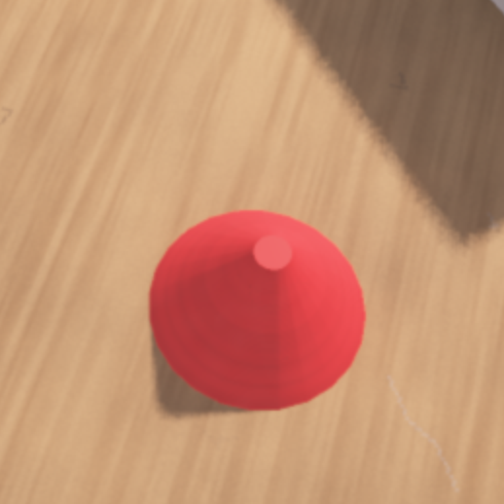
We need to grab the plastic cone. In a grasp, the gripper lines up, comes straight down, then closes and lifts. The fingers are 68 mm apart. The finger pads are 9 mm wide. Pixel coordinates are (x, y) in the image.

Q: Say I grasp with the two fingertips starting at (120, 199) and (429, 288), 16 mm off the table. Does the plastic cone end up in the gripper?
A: No.
